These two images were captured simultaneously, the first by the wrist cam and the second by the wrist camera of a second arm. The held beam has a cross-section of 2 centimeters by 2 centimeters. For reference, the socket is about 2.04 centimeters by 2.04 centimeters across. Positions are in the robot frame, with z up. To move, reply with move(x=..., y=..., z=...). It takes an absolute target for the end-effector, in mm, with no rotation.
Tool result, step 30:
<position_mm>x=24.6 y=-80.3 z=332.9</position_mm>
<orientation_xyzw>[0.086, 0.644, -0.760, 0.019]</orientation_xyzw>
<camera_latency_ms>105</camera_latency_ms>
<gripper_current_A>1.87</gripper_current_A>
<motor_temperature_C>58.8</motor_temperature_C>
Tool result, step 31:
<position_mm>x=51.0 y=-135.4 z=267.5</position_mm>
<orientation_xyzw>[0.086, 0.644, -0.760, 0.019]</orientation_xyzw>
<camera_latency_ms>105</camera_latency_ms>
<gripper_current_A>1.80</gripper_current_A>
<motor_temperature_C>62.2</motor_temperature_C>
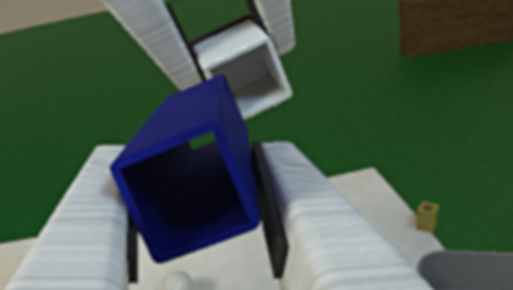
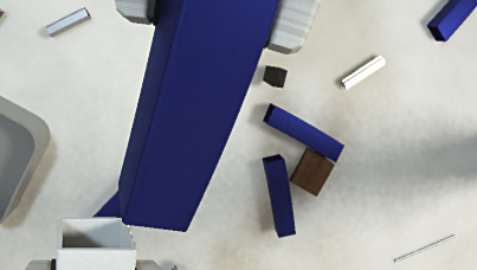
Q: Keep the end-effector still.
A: move(x=51.0, y=-135.4, z=267.5)
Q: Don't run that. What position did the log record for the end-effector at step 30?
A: x=24.6 y=-80.3 z=332.9
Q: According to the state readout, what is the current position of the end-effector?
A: x=51.0 y=-135.4 z=267.5
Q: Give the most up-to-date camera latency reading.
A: 105 ms
